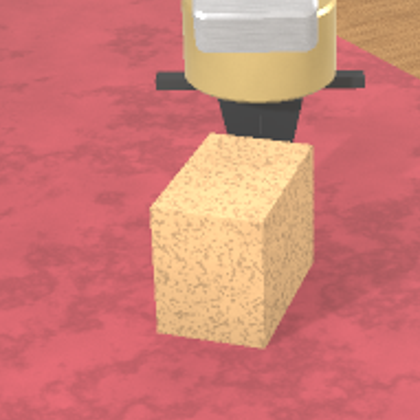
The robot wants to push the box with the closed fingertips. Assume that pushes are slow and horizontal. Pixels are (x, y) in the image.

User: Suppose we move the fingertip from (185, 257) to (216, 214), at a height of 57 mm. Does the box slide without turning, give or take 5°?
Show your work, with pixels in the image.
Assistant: In the image, it goes mostly up.
The center of mass is at (236, 237). Projected to the push's height, it's at (235, 190).
The push's line passes through the center of mass.
Pushing up, through the center of mass, slides it with almost no turn.
Answer: Yes
